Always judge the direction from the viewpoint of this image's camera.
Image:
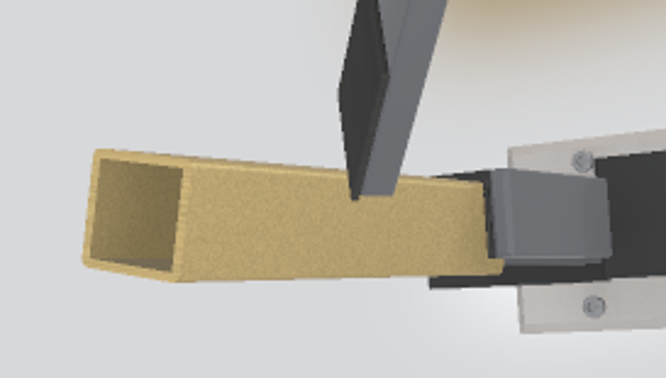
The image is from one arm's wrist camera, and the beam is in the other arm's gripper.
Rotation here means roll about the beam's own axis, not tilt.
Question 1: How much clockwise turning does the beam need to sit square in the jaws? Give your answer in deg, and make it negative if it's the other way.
-11.9

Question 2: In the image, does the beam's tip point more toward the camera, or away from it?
toward

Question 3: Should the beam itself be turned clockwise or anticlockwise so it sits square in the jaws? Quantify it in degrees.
anticlockwise, 11.9 degrees
